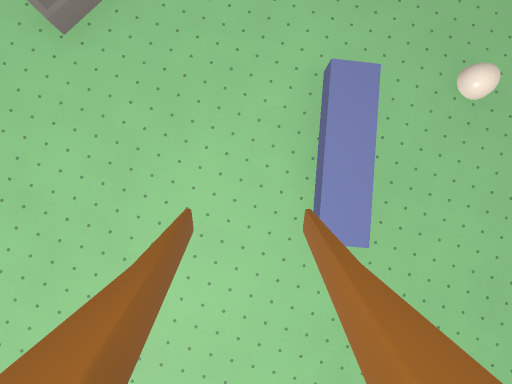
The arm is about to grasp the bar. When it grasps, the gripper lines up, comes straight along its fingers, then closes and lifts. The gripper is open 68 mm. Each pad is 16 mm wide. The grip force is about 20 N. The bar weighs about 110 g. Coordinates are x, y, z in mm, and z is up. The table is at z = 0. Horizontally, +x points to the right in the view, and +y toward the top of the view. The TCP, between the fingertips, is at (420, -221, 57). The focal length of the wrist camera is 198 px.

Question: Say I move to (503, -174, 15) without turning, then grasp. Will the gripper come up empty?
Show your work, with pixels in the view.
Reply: Open fingertips: (307, 157) and (386, 158)
Their height above the table: 15 mm
Way in: clear.
The fingers overlap it by 6 mm from their tips.
Width at the pads: 43 mm
Once gripped, the pads press on it about 10° from head-on.
Weight: about 110 g
Center of mass: (345, 154)
The pads can hold that.
Answer: No.

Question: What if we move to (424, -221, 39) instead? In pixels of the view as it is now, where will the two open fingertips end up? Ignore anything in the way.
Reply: (204, 216) and (301, 216)

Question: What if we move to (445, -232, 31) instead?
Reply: (236, 230) and (327, 230)

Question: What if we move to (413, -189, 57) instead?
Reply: (181, 166) and (292, 167)

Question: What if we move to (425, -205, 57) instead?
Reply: (201, 193) and (311, 193)
